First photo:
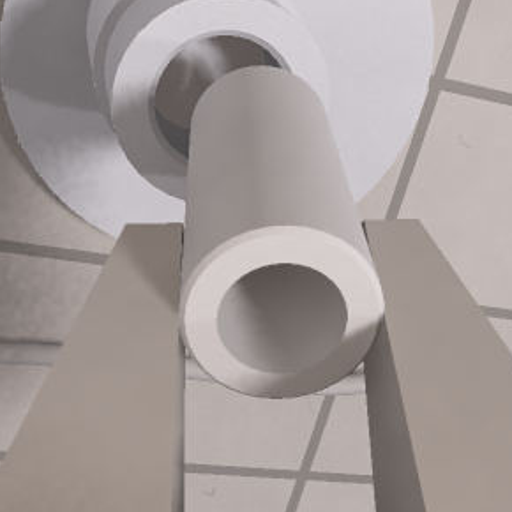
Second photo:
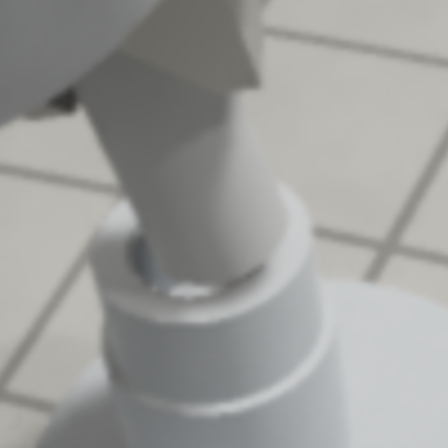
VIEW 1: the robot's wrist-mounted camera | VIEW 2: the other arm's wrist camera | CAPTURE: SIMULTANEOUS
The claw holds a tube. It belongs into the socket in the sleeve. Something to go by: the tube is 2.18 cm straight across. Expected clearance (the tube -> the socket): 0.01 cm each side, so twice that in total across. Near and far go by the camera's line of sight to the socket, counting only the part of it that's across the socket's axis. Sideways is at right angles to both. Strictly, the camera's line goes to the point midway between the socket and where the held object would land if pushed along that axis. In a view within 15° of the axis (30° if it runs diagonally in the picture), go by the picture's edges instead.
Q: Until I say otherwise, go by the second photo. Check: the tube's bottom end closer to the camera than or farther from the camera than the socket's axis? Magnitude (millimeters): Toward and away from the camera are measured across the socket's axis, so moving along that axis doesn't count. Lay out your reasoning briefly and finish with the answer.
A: The second photo: tip at (221, 234), socket at (199, 242)
The first photo: tip at (259, 131), socket at (223, 104)
Let g be the gap along the axis, d the offset away from the second photo's camera, and s the offset to the right in the second photo
s ≈ 3.6 mm
In the second photo it looks 0.6 mm out along the axis: 0.73 g + 0.68 d - 0.01 s = 0.6
In the first photo it looks 6.5 mm out along the axis: 0.35 g - 0.92 d + 0.16 s = 6.5
Solving: g = 5.1 mm, d = -4.5 mm
Answer: Closer, 4.5 mm
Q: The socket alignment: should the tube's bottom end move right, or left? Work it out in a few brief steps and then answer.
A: Tip at (221, 234), socket at (199, 242)
Gap along the axis ≈ 5.0 mm
Pushed straight in, it lands at (226, 257)
Its miss has a component of 22.7 px right
Scale that way ≈ 6.33 px/mm
Offset = 22.7 / 6.33 = 3.6 mm
Answer: Left
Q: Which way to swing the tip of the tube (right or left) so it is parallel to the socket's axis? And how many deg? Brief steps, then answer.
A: Tip at (221, 234)
30 mm back along its center line: (159, 93)
If it were straight, that would be at (193, 86)
The difference has a component of 35.2 px left
At about 6.93 px/mm, that's 35.2 / 6.93 = 5.1 mm
Its rear end leans asin(5.1 / 30) = 10° that way, so its tip points right
Answer: Left, 10°
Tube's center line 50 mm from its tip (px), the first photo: (280, 306)
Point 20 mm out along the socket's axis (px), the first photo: (248, 148)
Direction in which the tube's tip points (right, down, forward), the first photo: [-0.07, -0.42, 0.90]
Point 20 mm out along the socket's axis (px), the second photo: (180, 148)
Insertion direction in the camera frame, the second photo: [0.05, 0.55, 0.83]
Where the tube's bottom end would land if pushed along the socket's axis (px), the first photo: (253, 121)
